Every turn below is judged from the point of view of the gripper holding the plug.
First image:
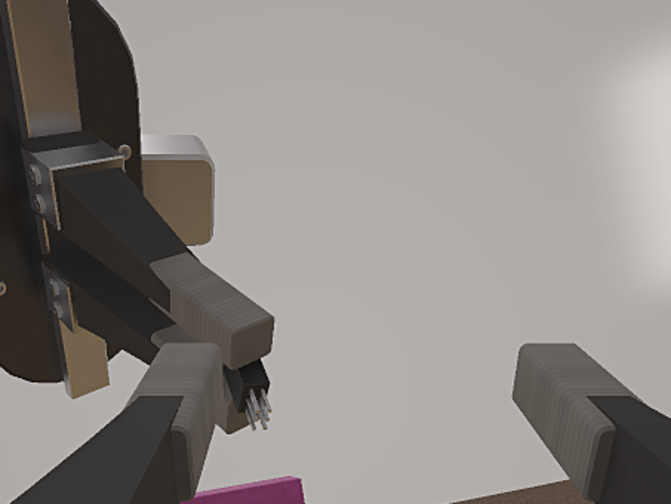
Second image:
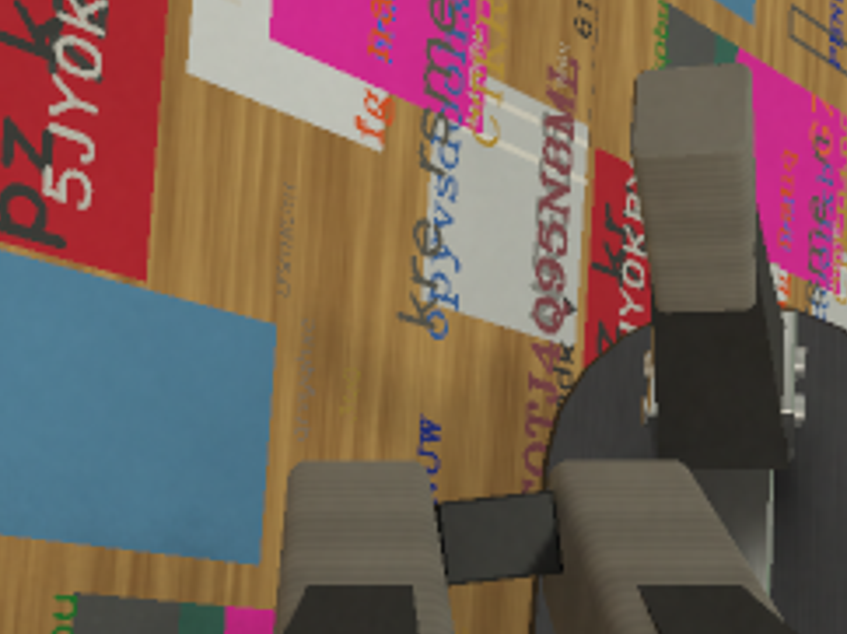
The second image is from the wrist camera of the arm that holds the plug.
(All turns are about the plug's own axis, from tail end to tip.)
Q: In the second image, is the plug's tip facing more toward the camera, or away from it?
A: Away
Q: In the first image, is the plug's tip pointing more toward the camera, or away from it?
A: Toward
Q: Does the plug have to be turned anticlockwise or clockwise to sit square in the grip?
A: Clockwise
